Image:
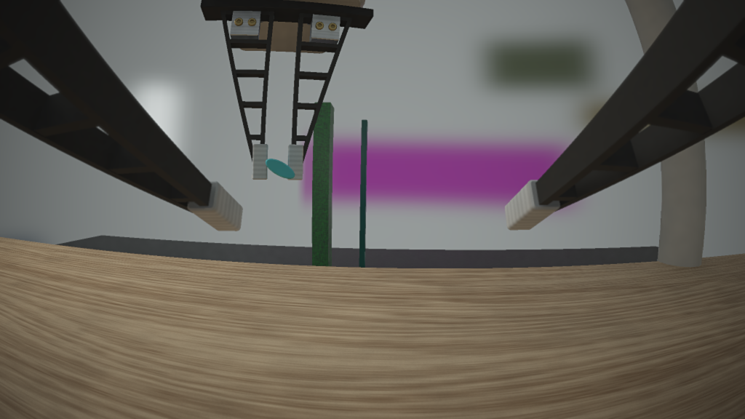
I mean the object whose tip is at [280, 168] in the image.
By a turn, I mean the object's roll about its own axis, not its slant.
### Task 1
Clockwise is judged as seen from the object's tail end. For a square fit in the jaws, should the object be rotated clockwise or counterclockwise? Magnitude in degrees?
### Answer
28 degrees clockwise

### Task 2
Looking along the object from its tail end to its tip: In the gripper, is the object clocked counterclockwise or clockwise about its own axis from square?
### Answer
counterclockwise
